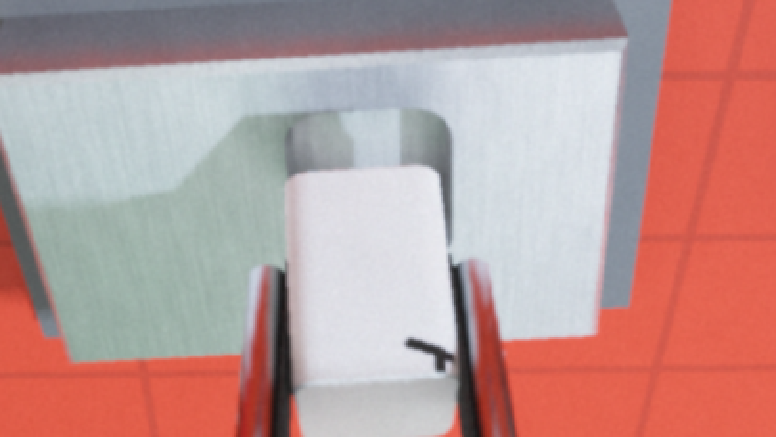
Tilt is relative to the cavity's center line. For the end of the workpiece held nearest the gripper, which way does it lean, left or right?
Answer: right
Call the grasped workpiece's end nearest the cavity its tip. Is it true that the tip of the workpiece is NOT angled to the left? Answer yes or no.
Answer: no
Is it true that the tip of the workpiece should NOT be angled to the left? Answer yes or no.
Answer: yes
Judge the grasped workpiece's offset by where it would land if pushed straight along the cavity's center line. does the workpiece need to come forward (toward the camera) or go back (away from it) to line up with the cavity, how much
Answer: back, 5.2 mm
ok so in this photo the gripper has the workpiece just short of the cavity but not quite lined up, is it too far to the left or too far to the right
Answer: too far to the left
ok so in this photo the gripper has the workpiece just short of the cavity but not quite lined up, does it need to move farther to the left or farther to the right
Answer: farther to the right
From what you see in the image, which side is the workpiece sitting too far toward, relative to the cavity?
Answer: The left
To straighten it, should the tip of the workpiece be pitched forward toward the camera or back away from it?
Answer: The tip should be pitched back away from the camera.
